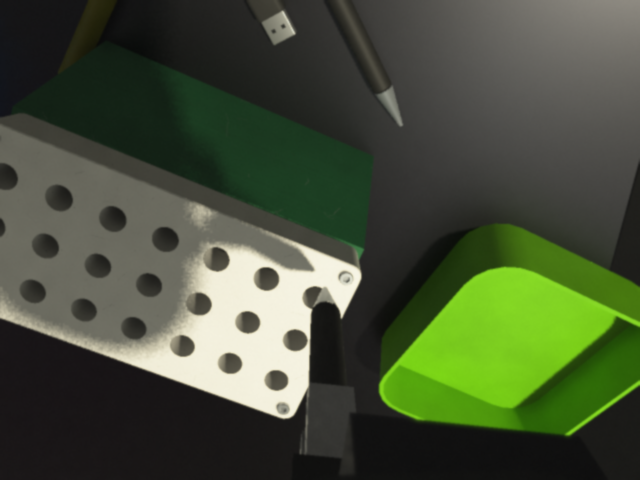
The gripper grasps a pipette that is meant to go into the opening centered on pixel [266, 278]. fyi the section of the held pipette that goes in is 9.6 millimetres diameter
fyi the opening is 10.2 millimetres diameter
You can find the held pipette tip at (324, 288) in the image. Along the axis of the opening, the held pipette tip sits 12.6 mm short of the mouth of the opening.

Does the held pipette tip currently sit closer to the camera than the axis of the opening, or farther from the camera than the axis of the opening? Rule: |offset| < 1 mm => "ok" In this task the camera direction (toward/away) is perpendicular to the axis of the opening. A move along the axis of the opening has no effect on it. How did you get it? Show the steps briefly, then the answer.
Leading end at (324, 288), opening at (266, 278)
Gap along the axis ≈ 12.6 mm
Pushed straight in, it lands at (324, 275)
Its miss has a component of 9.9 px closer to the camera
Scale that way ≈ 2.39 px/mm
Offset = 9.9 / 2.39 = 4.1 mm
Answer: Closer

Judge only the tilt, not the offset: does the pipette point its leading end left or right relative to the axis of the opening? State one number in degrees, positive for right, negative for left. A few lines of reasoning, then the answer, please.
Leading end at (324, 288)
50 mm back along its center line: (326, 358)
If it were straight, that would be at (326, 363)
The difference has a component of 0.1 px right
At about 3.59 px/mm, that's 0.1 / 3.59 = 0.0 mm
Its tail end leans asin(0.0 / 50) = 0° that way
Answer: 0

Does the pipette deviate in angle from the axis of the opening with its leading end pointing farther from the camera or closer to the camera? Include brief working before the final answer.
If it were straight, the pipette would be seen about 24° from end-on
It's seen about 23° from end-on
Its tail end leans 24 - 23 = 1° closer to the camera, so its leading end points farther from the camera
Answer: Farther
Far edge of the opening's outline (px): (265, 290)
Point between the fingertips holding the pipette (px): (326, 413)
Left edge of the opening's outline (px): (253, 277)
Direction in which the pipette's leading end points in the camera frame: [0.00, -0.30, 0.95]
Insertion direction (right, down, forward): [0.00, -0.33, 0.94]
